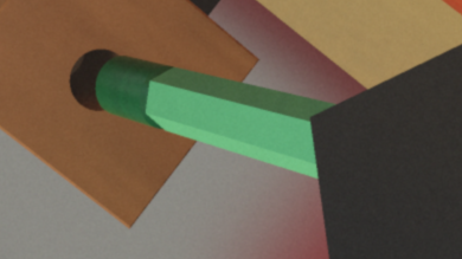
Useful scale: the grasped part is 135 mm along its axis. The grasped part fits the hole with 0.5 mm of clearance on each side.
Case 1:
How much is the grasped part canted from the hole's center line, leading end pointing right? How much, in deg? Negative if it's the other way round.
-19

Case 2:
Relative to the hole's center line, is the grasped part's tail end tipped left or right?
right

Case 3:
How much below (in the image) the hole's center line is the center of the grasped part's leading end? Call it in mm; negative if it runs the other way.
-0.8

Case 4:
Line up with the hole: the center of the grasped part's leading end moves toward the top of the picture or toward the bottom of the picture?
down

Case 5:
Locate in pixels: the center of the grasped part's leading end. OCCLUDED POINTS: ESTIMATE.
(117, 84)

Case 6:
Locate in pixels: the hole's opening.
(100, 80)

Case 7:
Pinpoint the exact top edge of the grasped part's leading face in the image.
(117, 61)

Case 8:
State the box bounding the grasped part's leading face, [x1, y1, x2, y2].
[97, 61, 136, 107]

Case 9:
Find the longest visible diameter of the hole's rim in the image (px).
63 px

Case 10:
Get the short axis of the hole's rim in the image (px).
60 px

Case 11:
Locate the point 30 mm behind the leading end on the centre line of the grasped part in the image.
(246, 119)

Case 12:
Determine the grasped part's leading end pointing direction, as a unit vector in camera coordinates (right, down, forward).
[-0.52, -0.04, 0.85]

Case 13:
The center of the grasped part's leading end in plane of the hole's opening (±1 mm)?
no

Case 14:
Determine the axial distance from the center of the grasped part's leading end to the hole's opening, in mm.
8.8 mm

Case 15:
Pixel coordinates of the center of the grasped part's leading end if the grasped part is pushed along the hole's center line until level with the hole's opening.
(103, 74)

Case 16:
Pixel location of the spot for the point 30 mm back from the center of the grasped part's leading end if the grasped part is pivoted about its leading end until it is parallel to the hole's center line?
(177, 124)
